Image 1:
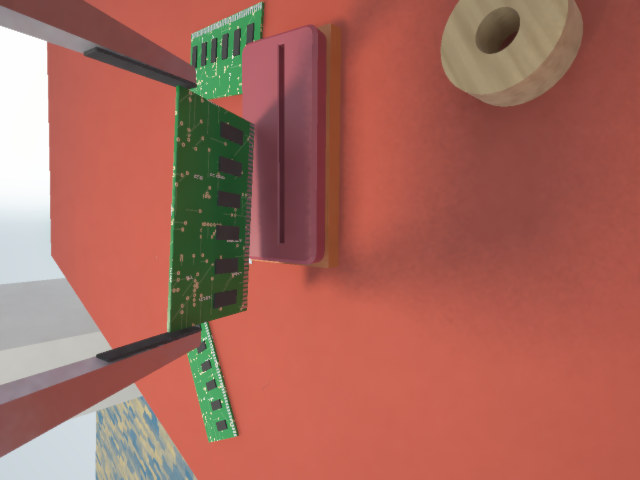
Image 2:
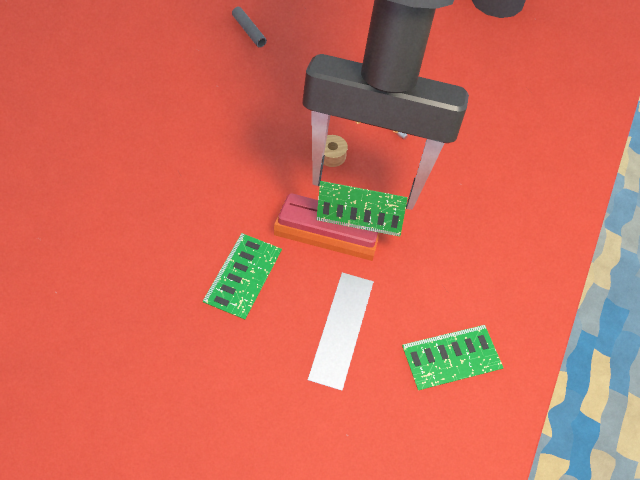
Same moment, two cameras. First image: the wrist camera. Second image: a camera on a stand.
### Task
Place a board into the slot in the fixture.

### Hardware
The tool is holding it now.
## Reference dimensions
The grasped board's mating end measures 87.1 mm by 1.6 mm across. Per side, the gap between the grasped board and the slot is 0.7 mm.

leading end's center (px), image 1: (249, 217)
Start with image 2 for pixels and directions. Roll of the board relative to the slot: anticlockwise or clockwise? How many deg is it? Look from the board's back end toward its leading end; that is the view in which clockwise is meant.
0°
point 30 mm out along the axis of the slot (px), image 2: (334, 192)
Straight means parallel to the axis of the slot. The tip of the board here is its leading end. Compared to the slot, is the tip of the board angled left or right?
Right.
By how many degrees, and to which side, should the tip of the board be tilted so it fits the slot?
4° to the left
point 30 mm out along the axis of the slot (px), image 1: (232, 133)
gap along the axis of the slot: 4 mm
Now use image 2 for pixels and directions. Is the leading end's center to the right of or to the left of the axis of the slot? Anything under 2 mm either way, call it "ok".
right
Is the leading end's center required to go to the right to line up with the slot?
no
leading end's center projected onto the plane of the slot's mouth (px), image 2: (357, 231)
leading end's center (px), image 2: (358, 228)
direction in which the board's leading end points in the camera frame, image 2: [-0.08, 0.80, 0.59]
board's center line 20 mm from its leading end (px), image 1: (221, 214)
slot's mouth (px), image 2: (330, 213)
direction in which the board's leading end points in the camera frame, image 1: [0.40, 0.01, 0.92]
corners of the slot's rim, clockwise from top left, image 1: (278, 46), (283, 45), (283, 241), (278, 241)
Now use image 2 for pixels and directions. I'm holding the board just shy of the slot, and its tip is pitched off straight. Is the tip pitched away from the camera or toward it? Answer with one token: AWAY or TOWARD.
TOWARD
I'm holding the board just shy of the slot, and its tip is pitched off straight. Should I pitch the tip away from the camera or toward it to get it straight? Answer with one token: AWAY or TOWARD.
AWAY
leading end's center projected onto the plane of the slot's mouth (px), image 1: (255, 217)
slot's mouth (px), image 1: (281, 145)
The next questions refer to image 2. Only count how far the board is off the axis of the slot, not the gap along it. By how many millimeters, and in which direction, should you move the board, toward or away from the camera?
18 mm away from the camera
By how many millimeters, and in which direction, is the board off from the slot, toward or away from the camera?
18 mm toward the camera
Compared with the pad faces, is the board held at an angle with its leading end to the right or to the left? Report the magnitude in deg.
4° right
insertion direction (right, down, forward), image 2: [-0.12, 0.71, 0.70]
